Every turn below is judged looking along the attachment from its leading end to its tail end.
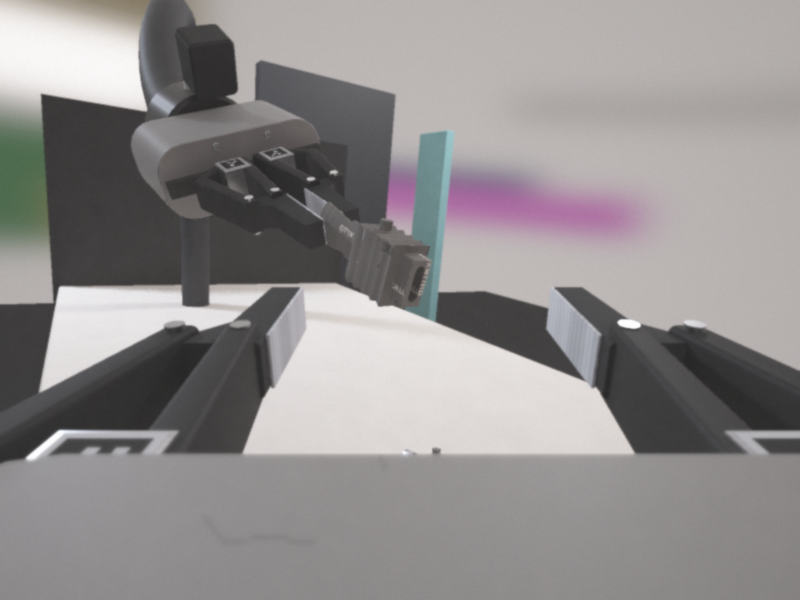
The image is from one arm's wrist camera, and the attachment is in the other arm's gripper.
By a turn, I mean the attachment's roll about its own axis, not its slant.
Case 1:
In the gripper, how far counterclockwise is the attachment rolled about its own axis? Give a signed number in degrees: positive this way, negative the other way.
-21
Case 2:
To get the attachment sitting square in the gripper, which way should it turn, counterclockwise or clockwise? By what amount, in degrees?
Counterclockwise, 21°
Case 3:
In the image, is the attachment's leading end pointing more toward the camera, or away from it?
Toward
